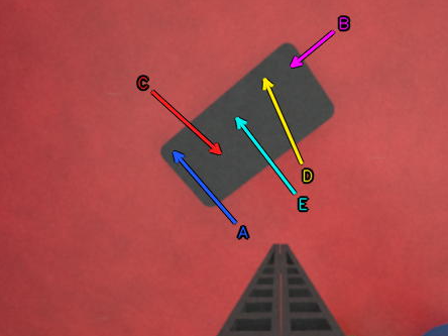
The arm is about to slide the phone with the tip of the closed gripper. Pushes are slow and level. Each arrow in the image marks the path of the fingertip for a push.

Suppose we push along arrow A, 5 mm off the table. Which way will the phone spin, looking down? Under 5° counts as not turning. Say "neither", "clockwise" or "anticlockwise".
clockwise
